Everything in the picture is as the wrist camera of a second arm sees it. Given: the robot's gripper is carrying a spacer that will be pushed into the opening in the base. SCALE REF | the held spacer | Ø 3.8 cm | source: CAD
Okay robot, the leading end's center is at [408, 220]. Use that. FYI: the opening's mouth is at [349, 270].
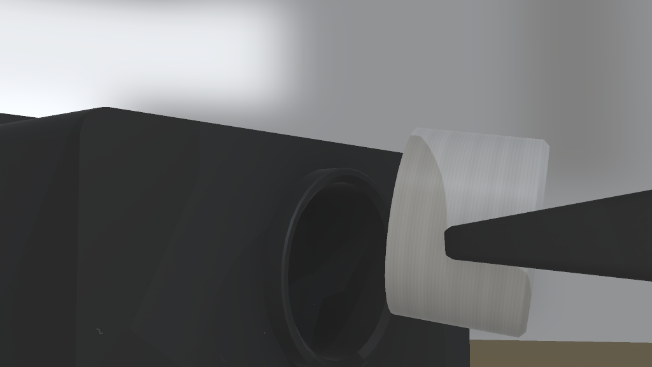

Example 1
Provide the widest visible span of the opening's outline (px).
179
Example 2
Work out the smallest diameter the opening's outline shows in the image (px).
101
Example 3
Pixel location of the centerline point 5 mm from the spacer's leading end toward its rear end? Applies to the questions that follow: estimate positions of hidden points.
[432, 223]
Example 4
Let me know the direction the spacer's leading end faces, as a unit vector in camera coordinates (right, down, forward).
[-0.94, -0.12, 0.31]
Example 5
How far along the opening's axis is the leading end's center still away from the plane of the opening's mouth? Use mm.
15 mm
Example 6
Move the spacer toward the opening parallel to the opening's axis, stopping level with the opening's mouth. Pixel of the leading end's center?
[347, 220]
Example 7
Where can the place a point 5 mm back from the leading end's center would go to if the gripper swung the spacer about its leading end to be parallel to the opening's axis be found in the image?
[430, 220]
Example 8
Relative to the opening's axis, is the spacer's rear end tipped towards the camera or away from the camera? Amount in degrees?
20° away
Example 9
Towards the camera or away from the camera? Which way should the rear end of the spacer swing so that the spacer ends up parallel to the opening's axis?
Towards
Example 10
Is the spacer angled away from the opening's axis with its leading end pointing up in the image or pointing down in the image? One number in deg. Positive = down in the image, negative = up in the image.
-7
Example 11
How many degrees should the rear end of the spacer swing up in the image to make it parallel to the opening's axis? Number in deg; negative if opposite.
7
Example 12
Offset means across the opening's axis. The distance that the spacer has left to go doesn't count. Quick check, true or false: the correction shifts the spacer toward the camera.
False
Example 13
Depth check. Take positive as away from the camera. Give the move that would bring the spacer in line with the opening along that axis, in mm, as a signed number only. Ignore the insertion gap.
+1
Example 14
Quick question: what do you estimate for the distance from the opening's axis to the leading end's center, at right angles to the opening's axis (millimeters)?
11
